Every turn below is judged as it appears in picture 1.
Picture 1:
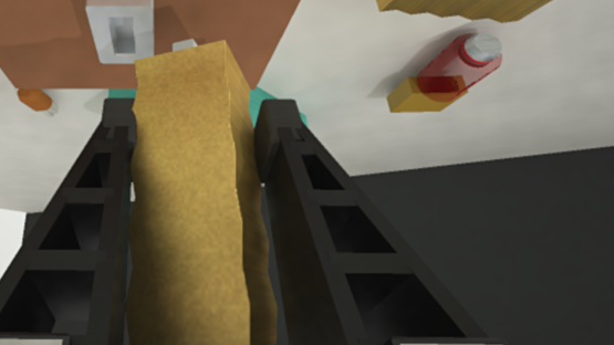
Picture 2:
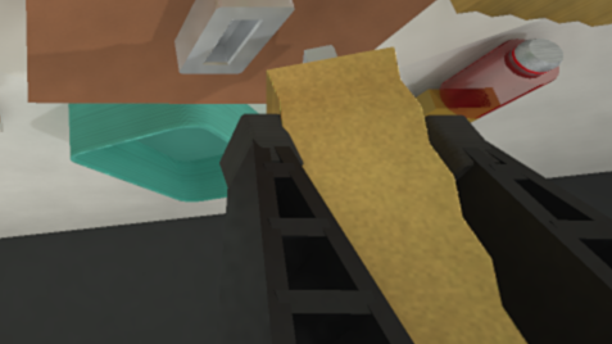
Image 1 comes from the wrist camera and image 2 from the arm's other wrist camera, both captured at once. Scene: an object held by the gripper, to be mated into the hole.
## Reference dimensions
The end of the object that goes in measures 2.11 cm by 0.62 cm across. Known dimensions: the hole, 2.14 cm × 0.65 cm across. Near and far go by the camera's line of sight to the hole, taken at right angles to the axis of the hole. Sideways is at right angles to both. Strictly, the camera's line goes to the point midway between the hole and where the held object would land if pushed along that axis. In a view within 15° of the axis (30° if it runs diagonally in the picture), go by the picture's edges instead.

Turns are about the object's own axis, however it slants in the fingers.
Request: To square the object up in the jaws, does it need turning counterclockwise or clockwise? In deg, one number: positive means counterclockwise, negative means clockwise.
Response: -23
